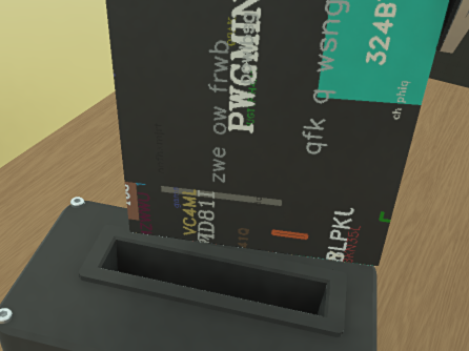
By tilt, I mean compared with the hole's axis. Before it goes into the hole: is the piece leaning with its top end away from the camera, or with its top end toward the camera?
away
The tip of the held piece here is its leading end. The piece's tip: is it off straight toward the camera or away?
Toward, by 4°.
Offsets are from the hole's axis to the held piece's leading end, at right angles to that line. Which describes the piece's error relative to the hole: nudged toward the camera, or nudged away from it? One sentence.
It's nudged toward the camera.
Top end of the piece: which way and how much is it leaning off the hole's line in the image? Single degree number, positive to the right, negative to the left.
-4°
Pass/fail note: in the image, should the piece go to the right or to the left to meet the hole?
To the left
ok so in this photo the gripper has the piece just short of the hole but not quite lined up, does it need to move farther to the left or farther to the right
farther to the left
